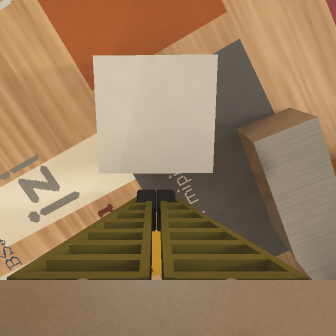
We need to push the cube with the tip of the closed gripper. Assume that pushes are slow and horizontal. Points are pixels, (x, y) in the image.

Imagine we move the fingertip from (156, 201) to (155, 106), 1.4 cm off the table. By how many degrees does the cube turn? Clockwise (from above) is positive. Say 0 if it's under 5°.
0
